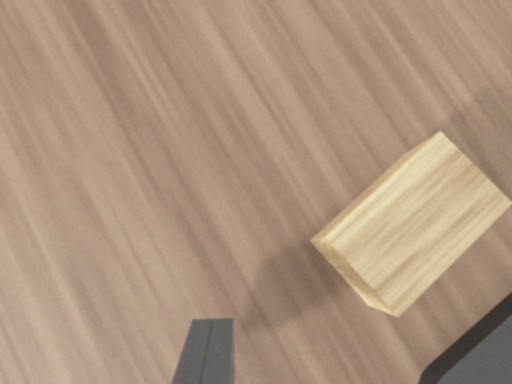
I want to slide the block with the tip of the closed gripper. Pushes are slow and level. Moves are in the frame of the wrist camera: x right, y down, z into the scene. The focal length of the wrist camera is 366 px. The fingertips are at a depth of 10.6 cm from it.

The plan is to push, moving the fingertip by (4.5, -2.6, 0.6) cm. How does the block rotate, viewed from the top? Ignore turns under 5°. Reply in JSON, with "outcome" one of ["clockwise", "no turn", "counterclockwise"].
{"outcome": "no turn"}
